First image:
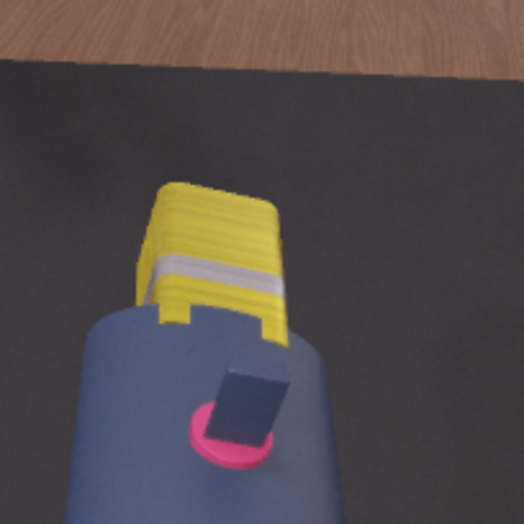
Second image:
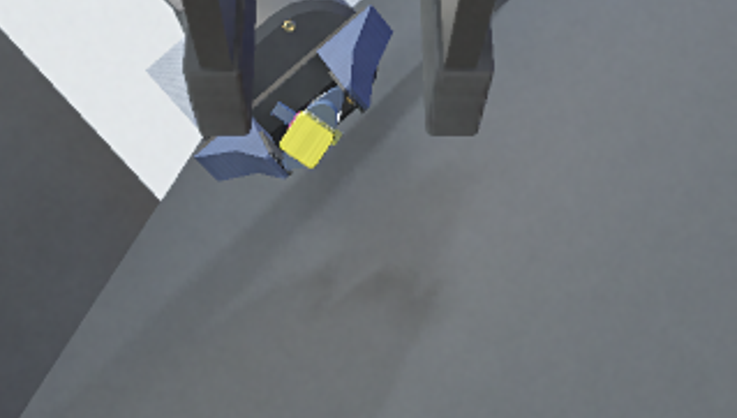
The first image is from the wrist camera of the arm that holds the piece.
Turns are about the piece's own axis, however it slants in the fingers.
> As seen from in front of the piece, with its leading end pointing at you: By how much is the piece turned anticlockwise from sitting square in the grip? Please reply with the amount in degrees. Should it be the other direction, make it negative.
15

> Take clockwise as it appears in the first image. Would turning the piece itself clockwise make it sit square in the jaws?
No

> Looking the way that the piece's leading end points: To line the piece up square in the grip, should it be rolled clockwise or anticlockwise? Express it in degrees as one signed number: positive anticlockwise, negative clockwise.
15

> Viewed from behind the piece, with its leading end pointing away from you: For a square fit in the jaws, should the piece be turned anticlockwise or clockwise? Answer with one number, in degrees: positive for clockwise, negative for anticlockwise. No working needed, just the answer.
-15

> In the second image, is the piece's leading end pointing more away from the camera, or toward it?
Toward
